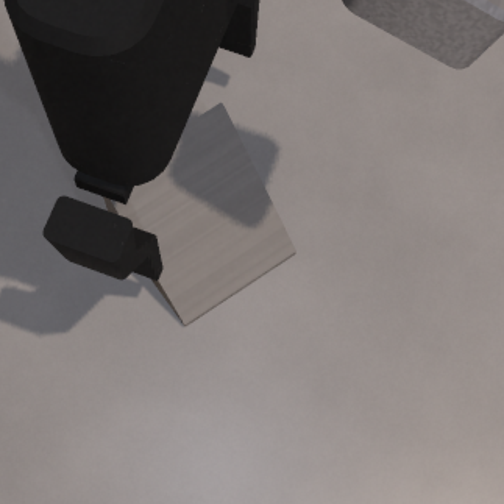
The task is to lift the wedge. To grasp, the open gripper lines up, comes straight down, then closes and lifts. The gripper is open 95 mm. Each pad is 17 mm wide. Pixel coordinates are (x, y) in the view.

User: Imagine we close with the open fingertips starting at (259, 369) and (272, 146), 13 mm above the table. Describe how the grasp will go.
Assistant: It slips out of the fingers as they lift.
